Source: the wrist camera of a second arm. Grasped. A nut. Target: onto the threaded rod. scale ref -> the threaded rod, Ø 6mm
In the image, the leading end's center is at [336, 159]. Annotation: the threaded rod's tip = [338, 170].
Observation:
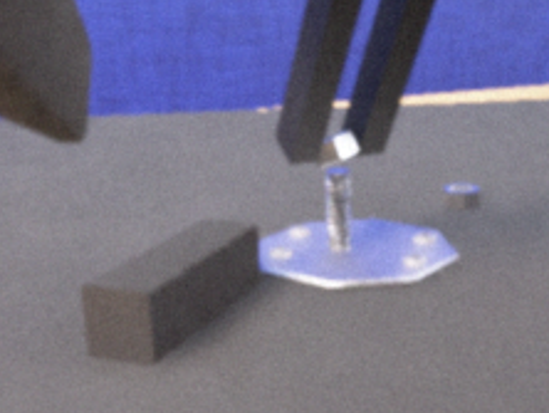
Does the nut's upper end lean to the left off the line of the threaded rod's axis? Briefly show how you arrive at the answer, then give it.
Leading end at [336, 159]
10 mm back along its center line: [321, 119]
If it were straight, that would be at [336, 117]
The difference has a component of 14.9 px to the left
At about 4.25 px/mm, that's 14.9 / 4.25 = 3.5 mm
Its upper end leans asin(3.5 / 10) = 20° that way, so its leading end points to the right
Answer: yes
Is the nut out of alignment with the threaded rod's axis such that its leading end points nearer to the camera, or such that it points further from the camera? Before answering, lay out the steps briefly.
If it were straight, the nut would be seen about 77° from end-on
It's seen about 83° from end-on
Its upper end leans 83 - 77 = 6° further from the camera, so its leading end points nearer to the camera
Answer: nearer
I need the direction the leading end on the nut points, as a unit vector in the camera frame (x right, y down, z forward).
[0.37, 0.90, 0.22]
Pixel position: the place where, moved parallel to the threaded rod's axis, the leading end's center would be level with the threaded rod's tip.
[337, 171]
